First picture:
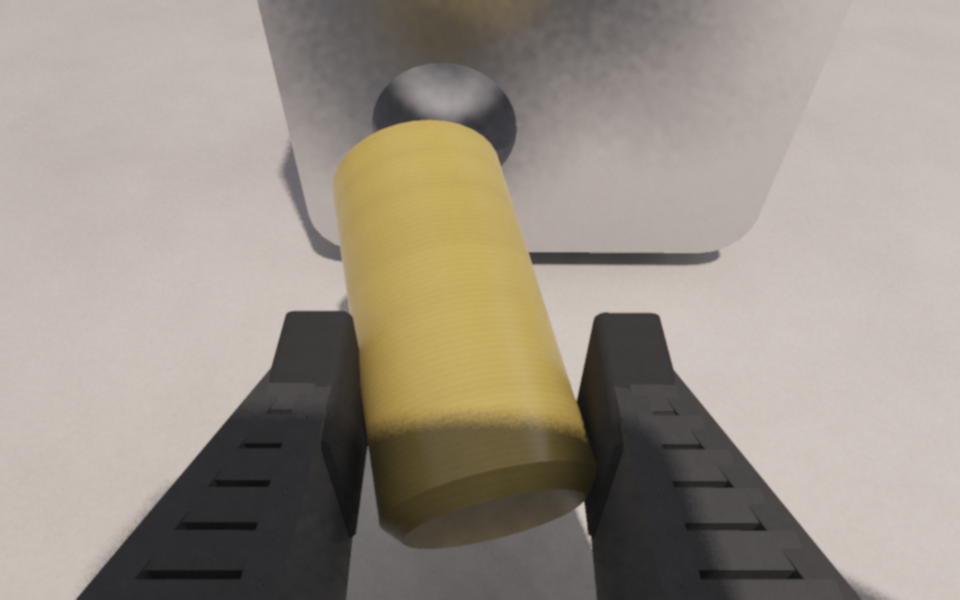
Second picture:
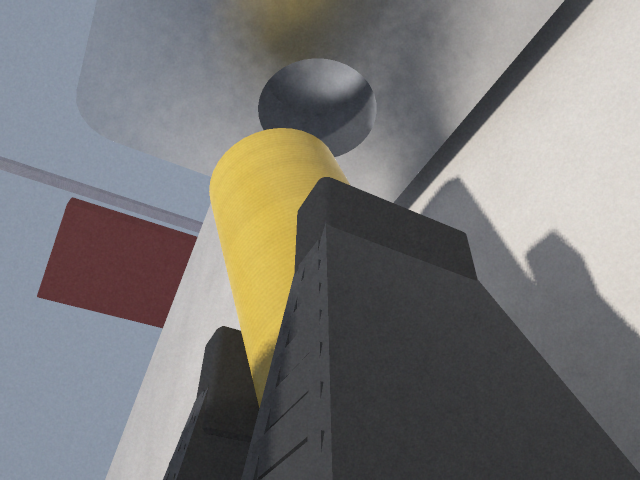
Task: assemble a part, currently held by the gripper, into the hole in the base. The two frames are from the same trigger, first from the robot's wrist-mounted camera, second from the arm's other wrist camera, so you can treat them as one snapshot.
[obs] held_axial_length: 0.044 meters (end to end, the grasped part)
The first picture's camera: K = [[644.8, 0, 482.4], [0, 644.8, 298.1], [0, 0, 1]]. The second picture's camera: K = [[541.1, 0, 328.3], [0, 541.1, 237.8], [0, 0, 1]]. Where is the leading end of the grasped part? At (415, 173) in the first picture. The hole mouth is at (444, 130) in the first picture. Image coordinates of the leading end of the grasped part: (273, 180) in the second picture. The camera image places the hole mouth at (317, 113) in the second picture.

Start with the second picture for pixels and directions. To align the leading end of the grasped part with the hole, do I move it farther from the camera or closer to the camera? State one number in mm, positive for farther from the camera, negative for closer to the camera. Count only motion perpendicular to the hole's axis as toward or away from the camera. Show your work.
The second picture: leading end at (273, 180), hole at (317, 113)
The first picture: leading end at (415, 173), hole at (444, 130)
Let g be the gap along the axis, d the offset away from the second picture's camera, and s the offset to the right in the second picture
s ≈ -7.6 mm
In the second picture it looks 10.8 mm out along the axis: 0.56 g + 0.83 d + 0.05 s = 10.8
In the first picture it looks -3.4 mm across the axis (right is positive): -0.87 d + 0.49 s = -3.4
Solving: g = 20.5 mm, d = -0.4 mm
Answer: 0.4
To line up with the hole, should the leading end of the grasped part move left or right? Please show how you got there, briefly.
Leading end at (273, 180), hole at (317, 113)
Gap along the axis ≈ 20.6 mm
Pushed straight in, it lands at (277, 109)
Its miss has a component of 39.8 px left
Scale that way ≈ 5.21 px/mm
Offset = 39.8 / 5.21 = 7.6 mm
Answer: right
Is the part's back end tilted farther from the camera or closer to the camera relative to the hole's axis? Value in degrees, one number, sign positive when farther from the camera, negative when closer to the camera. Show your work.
Leading end at (273, 180)
10 mm back along its center line: (287, 216)
If it were straight, that would be at (270, 223)
The difference has a component of 5.6 px closer to the camera
At about 4.61 px/mm, that's 5.6 / 4.61 = 1.2 mm
Its back end leans asin(1.2 / 10) = 7° that way, so its leading end points farther from the camera
Answer: -7
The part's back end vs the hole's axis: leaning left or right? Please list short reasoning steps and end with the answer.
Leading end at (273, 180)
10 mm back along its center line: (287, 216)
If it were straight, that would be at (270, 223)
The difference has a component of 17.2 px right
At about 6.56 px/mm, that's 17.2 / 6.56 = 2.6 mm
Its back end leans asin(2.6 / 10) = 15° that way, so its leading end points left
Answer: right
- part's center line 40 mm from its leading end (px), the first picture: (485, 477)
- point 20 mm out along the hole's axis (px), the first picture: (439, 213)
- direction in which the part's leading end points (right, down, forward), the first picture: [-0.22, -0.84, 0.50]
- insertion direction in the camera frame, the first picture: [-0.01, -0.74, 0.67]
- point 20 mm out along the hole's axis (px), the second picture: (318, 181)
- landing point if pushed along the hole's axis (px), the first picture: (424, 89)
